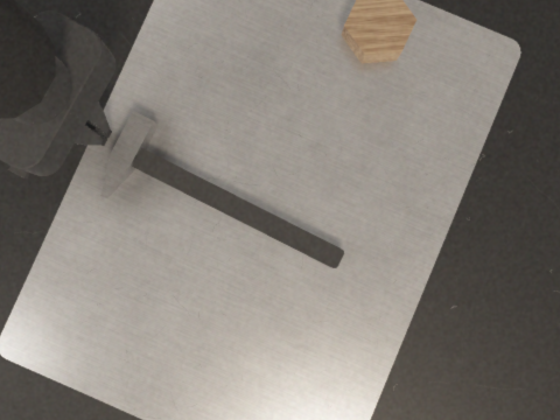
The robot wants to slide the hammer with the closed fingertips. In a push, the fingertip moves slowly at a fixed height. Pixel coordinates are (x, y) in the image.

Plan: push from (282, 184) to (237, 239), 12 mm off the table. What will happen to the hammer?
It slides, and turns clockwise by about 20° (seen from above).
